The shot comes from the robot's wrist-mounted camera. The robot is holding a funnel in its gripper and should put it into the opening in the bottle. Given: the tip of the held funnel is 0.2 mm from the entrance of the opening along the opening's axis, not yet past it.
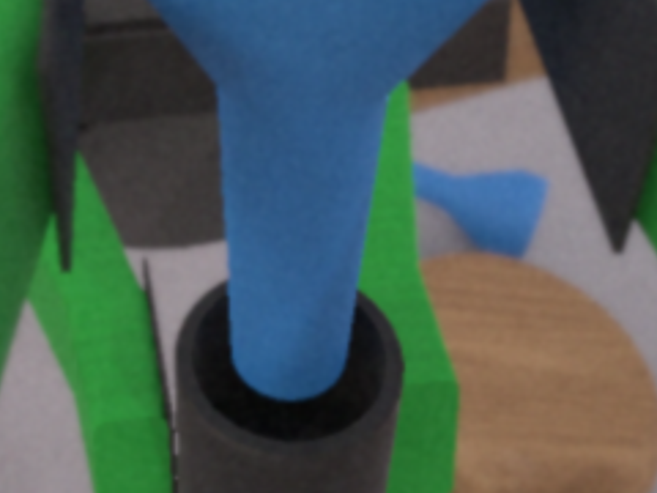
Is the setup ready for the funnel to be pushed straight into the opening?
Yes. It's lined up and straight, so push it straight in.

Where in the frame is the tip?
(288, 349)

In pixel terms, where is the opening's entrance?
(288, 354)

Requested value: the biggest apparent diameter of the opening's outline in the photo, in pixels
195

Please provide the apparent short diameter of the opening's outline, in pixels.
163

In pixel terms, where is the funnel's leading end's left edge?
(232, 344)

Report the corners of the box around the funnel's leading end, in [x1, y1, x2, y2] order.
[232, 303, 345, 399]

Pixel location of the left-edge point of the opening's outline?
(192, 345)

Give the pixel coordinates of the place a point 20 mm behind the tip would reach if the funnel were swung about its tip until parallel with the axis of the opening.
(297, 211)

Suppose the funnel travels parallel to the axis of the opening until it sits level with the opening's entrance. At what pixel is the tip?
(288, 350)
